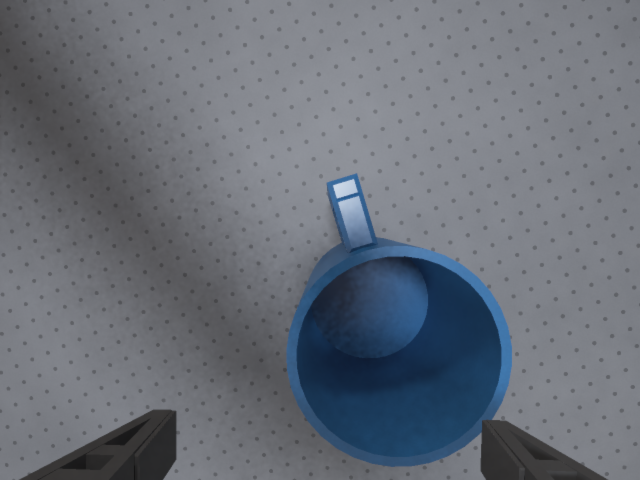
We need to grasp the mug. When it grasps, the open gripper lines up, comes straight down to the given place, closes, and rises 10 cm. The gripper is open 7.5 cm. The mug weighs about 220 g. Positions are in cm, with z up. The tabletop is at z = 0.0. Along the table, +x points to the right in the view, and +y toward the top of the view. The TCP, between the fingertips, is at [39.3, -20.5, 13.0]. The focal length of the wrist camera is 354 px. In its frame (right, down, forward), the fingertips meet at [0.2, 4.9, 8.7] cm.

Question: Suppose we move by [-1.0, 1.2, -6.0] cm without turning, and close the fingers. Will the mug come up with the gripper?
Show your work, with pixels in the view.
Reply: Open fingertips: [215, 322] and [395, 326]
Their height above the table: 7.0 cm
Way in: clear.
The fingers overlap it by 2.5 cm from their tips.
Width at the pads: 0.4 cm
Once gripped, the pads press on it head-on.
Weight: about 220 g
Center of mass: [373, 305], 3.4 cm horizontally from the middle of where it's gripped
The pads can hold that.
Answer: Yes.
